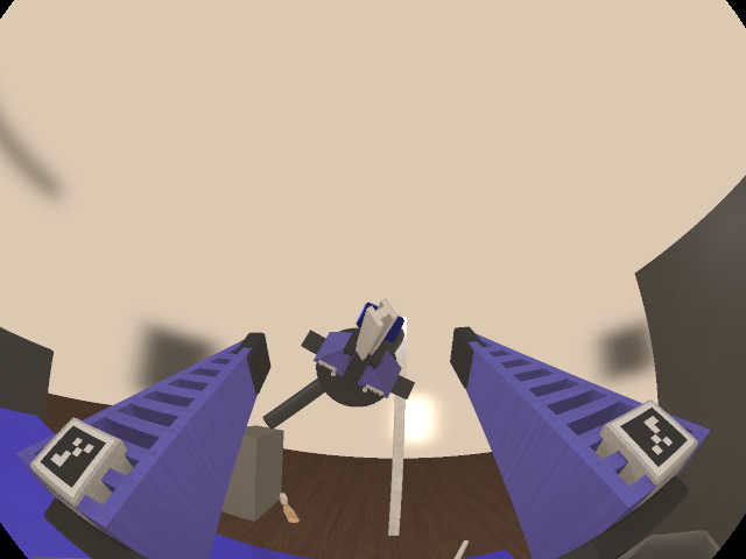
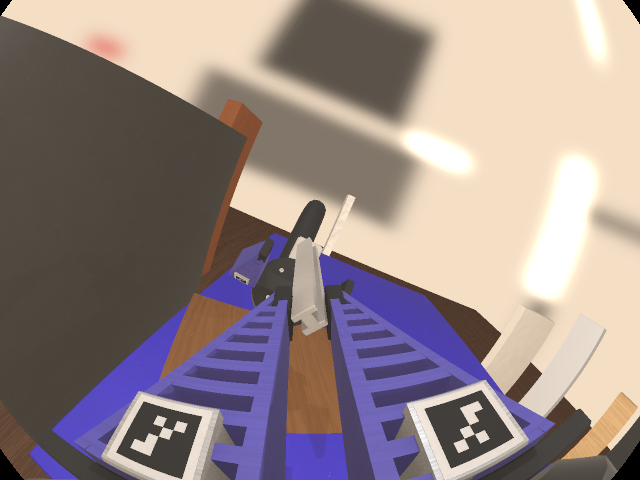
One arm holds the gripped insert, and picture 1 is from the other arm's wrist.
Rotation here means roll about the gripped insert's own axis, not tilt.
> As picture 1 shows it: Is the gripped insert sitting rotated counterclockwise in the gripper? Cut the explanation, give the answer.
no

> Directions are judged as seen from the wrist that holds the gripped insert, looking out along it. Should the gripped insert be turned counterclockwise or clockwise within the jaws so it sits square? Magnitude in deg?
clockwise, 32 degrees

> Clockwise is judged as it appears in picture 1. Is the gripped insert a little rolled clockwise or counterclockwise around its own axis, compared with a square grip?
clockwise

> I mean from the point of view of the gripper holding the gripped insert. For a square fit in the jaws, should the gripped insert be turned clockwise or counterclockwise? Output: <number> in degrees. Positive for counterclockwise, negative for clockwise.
-32
